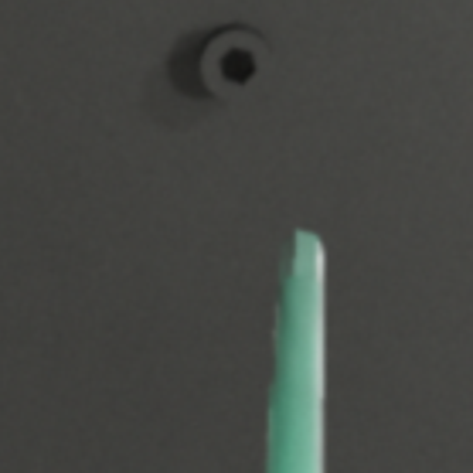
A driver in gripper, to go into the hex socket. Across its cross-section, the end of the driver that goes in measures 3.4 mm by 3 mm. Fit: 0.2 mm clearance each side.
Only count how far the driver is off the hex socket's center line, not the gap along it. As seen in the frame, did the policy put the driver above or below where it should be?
Below
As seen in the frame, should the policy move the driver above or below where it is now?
Above
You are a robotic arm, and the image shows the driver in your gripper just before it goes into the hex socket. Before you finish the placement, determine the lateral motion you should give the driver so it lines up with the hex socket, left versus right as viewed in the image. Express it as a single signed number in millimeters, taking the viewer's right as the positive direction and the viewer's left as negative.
-4 mm
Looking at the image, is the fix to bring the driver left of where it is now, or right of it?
The fix is to bring it left.
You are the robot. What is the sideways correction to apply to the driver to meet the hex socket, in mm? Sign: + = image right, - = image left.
-4 mm
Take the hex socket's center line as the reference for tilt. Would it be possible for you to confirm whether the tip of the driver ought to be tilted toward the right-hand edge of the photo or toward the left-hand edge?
It ought to be tilted toward the left-hand edge.
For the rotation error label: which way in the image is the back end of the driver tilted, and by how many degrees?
Left, 4°
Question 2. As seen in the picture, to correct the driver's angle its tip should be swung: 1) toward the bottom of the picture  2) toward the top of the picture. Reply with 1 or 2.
1
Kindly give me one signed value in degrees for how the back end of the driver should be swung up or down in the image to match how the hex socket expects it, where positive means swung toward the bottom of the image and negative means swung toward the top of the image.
-4°
